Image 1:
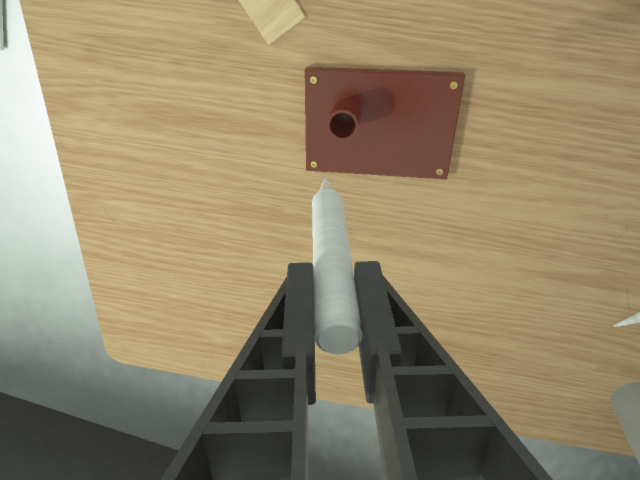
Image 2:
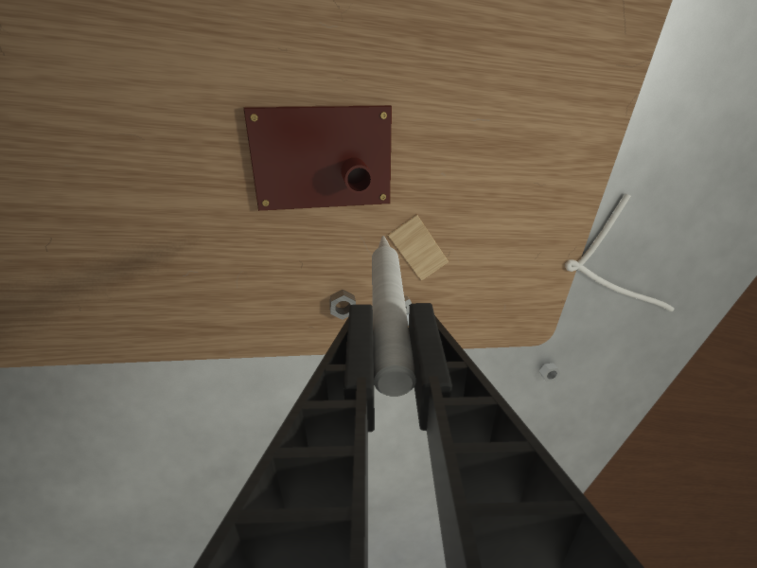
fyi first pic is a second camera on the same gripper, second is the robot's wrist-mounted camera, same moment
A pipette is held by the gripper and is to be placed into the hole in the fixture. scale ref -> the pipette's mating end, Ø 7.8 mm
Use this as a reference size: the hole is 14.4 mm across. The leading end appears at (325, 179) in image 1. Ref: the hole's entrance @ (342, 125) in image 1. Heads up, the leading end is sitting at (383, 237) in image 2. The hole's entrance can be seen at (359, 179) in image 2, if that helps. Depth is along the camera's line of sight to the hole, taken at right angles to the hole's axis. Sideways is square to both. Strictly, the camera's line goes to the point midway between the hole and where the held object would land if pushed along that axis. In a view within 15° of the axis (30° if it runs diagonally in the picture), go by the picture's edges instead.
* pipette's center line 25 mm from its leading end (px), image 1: (327, 208)
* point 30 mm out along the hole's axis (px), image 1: (336, 145)
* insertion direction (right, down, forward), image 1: [0.14, -0.54, 0.83]
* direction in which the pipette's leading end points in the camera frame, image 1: [-0.02, -0.51, 0.86]
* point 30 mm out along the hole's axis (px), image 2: (367, 192)
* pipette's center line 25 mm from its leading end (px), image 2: (385, 263)
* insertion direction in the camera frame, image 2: [-0.18, -0.47, 0.86]
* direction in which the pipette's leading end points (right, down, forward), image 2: [-0.02, -0.51, 0.86]
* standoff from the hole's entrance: 82.2 mm
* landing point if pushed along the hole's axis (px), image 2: (357, 188)
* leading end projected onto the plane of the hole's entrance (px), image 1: (344, 115)

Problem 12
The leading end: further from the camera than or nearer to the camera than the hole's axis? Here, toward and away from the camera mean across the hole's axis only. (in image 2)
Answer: further

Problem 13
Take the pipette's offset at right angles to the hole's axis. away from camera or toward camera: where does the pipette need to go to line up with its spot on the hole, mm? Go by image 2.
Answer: toward camera, 4.4 mm

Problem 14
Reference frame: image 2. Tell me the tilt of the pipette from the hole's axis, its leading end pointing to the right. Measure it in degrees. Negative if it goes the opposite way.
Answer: 9

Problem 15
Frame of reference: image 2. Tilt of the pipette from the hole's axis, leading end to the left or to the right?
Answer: right

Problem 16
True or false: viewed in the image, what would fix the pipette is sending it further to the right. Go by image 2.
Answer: True

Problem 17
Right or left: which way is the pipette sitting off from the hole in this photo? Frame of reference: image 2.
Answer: left
